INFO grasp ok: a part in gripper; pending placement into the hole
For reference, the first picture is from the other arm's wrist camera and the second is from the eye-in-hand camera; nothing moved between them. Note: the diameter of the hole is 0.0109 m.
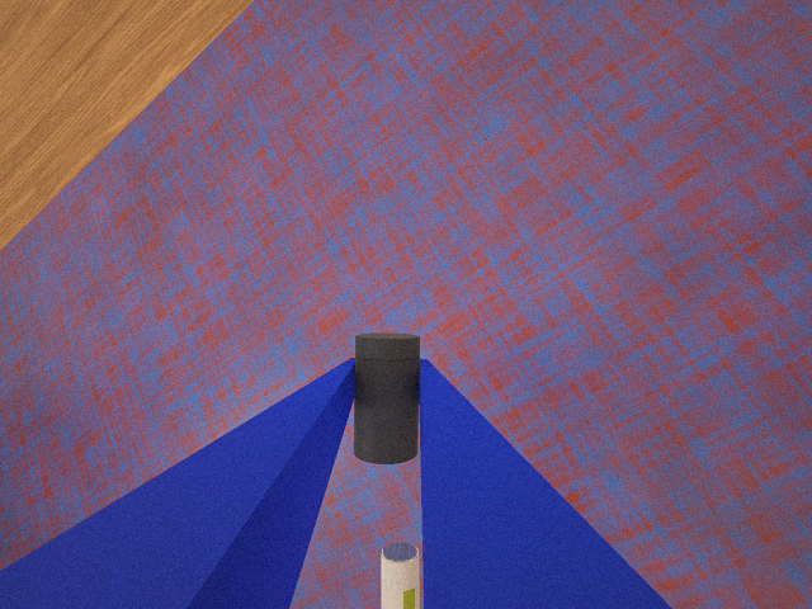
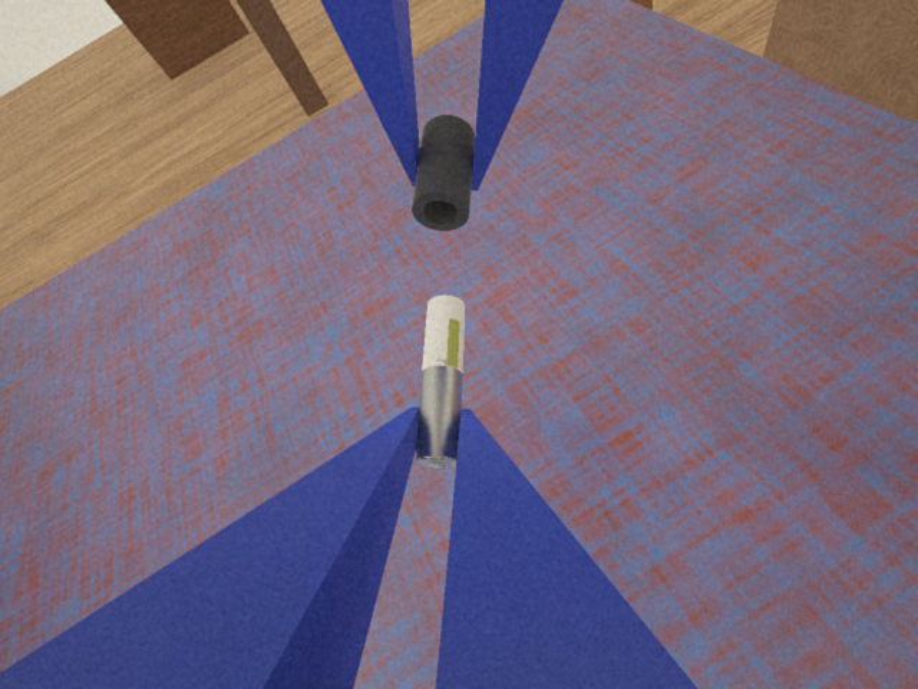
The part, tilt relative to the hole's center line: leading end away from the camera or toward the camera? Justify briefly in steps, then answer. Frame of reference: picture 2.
If it were straight, the part would be seen about 62° from end-on
It's seen about 57° from end-on
Its rear end leans 62 - 57 = 5° toward the camera, so its leading end points away from the camera
Final answer: Away
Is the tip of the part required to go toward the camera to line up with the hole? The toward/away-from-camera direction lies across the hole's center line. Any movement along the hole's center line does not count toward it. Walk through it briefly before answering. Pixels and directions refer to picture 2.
Picture 2: leading end at (446, 304), hole at (440, 213)
Picture 1: leading end at (400, 551), hole at (385, 451)
Let g be the gap along the axis, d the offset away from picture 2's camera, and s the offset to the right in picture 2
s ≈ 4.3 mm
In picture 2 it looks 24.2 mm out along the axis: 0.78 g + 0.63 d - 0.01 s = 24.2
In picture 1 it looks 25.8 mm out along the axis: 0.93 g - 0.36 d = 25.8
Solving: g = 28.8 mm, d = 2.8 mm
Final answer: Yes
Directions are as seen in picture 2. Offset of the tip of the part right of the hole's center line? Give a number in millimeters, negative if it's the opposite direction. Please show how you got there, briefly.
Leading end at (446, 304), hole at (440, 213)
Gap along the axis ≈ 28.7 mm
Pushed straight in, it lands at (454, 221)
Its miss has a component of 14.4 px right
Scale that way ≈ 3.33 px/mm
Offset = 14.4 / 3.33 = 4.3 mm
Final answer: 4.3
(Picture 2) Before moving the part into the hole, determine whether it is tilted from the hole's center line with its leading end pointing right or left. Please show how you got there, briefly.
Leading end at (446, 304)
30 mm back along its center line: (440, 406)
If it were straight, that would be at (436, 409)
The difference has a component of 3.5 px right
At about 3.99 px/mm, that's 3.5 / 3.99 = 0.9 mm
Its rear end leans asin(0.9 / 30) = 2° that way, so its leading end points left
Final answer: Left
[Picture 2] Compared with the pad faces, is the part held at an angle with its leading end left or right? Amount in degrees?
0°
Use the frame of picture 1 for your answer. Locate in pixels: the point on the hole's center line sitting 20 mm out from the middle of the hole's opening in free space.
(384, 525)
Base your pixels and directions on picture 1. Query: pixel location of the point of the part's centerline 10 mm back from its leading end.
(400, 589)
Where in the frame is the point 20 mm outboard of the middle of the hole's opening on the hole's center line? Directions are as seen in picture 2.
(434, 270)
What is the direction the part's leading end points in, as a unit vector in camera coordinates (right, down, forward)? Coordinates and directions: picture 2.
[0.04, -0.89, 0.46]
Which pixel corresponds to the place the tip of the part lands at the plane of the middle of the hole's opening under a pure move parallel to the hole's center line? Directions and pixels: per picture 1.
(401, 447)
